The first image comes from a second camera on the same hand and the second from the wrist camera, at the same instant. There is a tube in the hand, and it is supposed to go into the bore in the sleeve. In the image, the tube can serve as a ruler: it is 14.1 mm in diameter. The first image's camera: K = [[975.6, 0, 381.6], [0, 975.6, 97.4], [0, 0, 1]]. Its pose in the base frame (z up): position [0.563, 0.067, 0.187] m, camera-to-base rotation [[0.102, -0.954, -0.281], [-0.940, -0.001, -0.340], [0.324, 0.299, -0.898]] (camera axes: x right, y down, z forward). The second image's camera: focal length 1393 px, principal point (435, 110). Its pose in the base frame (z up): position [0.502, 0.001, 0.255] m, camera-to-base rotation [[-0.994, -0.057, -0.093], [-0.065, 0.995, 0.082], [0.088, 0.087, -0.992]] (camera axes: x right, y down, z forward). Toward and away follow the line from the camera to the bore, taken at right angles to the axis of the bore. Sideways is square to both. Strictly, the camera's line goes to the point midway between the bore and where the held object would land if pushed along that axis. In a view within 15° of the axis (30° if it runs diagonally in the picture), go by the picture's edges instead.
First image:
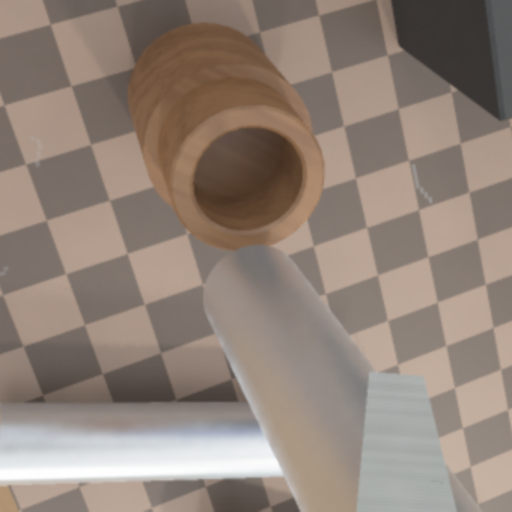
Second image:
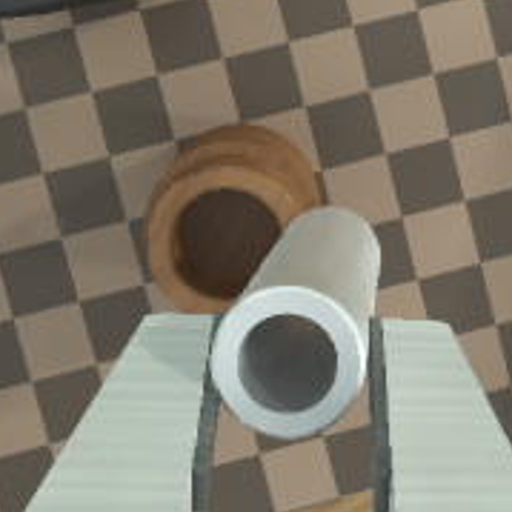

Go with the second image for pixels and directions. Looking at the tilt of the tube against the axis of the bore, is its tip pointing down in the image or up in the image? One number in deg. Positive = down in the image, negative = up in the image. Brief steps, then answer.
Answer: Tip at (329, 257)
50 mm back along its center line: (300, 330)
If it were straight, that would be at (335, 352)
The difference has a component of 21.7 px up in the image
At about 9.67 px/mm, that's 21.7 / 9.67 = 2.2 mm
Its rear end leans asin(2.2 / 50) = 3° that way, so its tip points down in the image
Answer: 3
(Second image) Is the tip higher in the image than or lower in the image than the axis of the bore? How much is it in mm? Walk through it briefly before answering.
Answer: Tip at (329, 257), bore at (226, 245)
Gap along the axis ≈ 6.0 mm
Pushed straight in, it lands at (328, 249)
Its miss has a component of 5.7 px down in the image
Scale that way ≈ 7.0 px/mm
Offset = 5.7 / 7.0 = 0.8 mm
Answer: 0.8 mm lower
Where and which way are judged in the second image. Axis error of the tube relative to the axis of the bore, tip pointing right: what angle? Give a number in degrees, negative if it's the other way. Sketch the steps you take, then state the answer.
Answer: Tip at (329, 257)
50 mm back along its center line: (300, 330)
If it were straight, that would be at (335, 352)
The difference has a component of 34.8 px left
At about 9.89 px/mm, that's 34.8 / 9.89 = 3.5 mm
Its rear end leans asin(3.5 / 50) = 4° that way, so its tip points right
Answer: 4
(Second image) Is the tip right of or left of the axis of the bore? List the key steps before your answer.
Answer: Tip at (329, 257), bore at (226, 245)
Gap along the axis ≈ 6.0 mm
Pushed straight in, it lands at (328, 249)
Its miss has a component of 102.2 px right
Scale that way ≈ 7.13 px/mm
Offset = 102.2 / 7.13 = 14.3 mm
Answer: Right
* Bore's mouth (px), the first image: (249, 180)
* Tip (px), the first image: (252, 292)
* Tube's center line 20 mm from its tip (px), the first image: (293, 358)
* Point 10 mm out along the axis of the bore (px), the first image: (264, 209)
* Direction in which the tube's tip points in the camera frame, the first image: [-0.37, -0.23, 0.90]
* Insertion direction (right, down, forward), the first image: [-0.32, -0.30, 0.90]
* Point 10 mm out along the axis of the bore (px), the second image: (221, 259)
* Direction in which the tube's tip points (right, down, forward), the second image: [-0.02, -0.04, 1.00]
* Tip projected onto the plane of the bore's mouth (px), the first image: (244, 272)
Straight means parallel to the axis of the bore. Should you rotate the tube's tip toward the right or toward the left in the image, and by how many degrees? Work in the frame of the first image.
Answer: Toward the right, 4°
